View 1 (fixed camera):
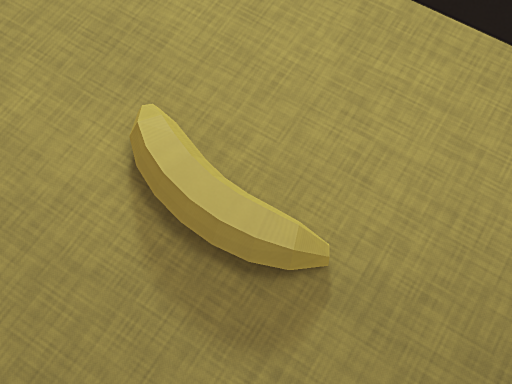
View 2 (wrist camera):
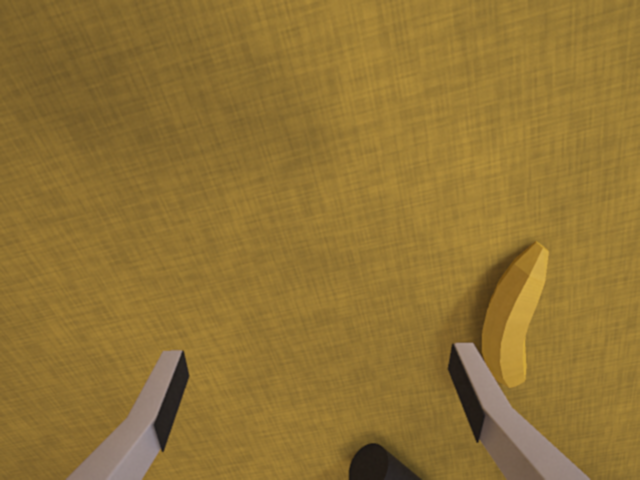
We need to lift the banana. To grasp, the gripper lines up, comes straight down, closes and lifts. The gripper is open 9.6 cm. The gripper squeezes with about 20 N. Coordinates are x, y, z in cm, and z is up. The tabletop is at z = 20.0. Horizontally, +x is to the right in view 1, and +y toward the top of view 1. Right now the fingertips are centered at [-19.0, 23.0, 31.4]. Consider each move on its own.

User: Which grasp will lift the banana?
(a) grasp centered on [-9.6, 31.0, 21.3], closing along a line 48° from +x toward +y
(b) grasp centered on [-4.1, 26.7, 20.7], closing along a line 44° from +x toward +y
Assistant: (b)

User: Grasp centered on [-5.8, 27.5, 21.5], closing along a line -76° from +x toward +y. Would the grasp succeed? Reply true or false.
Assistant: false

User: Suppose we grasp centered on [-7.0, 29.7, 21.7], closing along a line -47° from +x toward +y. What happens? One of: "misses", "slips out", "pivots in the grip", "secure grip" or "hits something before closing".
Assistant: hits something before closing

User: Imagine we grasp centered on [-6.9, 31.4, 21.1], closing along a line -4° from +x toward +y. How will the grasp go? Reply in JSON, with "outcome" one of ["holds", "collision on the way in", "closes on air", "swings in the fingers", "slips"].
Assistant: {"outcome": "slips"}

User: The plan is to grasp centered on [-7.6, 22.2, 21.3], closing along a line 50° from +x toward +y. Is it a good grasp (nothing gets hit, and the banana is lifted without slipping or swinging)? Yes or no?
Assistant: No

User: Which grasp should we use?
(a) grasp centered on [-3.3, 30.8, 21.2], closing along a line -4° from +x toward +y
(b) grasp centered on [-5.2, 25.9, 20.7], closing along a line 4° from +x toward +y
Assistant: (b)

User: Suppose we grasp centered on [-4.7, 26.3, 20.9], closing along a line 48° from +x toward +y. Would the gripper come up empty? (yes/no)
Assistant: no

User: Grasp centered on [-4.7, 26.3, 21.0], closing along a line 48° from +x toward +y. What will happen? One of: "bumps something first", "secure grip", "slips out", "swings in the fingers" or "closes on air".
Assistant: secure grip
